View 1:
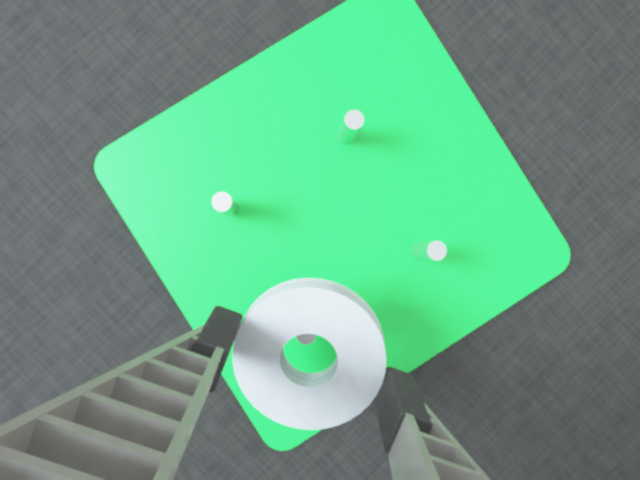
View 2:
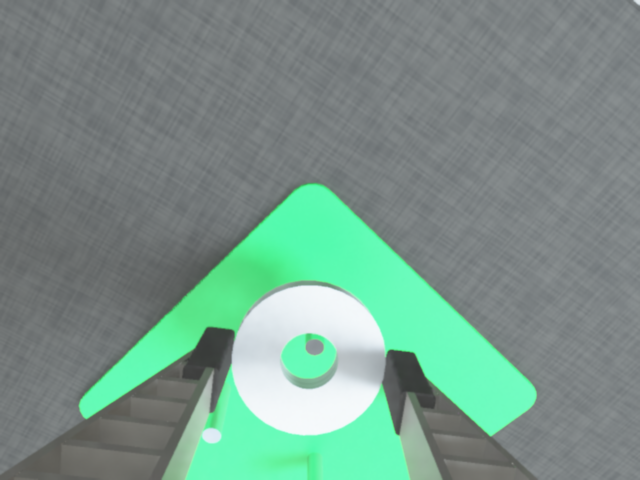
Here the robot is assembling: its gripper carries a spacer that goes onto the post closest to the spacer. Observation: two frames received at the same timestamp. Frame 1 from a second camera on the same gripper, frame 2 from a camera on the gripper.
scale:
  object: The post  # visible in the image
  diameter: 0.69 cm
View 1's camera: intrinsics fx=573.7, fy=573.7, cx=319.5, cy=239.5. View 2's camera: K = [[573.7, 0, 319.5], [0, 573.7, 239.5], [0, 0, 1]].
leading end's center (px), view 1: (310, 347)
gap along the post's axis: 7 mm
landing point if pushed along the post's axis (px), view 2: (308, 340)
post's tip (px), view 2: (314, 347)

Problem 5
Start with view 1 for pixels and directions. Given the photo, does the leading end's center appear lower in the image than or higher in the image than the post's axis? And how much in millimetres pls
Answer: lower, 3 mm

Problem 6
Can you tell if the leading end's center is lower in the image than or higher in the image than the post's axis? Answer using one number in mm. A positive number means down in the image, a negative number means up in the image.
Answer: 3
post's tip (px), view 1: (306, 334)
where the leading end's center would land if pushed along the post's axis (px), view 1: (310, 344)
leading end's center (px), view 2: (308, 351)
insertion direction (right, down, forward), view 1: [-0.05, 0.03, 1.00]

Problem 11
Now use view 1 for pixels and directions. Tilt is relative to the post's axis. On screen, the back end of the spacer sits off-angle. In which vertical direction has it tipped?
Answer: Down

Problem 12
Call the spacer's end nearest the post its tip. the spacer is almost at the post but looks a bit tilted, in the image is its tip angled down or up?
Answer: its tip is angled up.
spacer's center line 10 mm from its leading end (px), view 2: (309, 361)

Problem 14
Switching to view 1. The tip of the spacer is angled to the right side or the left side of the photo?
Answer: It is angled to the right side.
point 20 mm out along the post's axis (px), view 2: (315, 382)
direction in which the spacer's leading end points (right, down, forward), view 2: [-0.05, -0.12, 0.99]

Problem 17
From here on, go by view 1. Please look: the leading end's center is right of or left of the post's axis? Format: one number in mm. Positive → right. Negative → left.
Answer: 1

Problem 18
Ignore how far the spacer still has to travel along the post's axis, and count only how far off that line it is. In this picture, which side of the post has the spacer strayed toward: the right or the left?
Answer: It has strayed toward the right.
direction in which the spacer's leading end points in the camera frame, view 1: [0.05, -0.23, 0.97]
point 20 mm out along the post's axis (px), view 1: (307, 343)
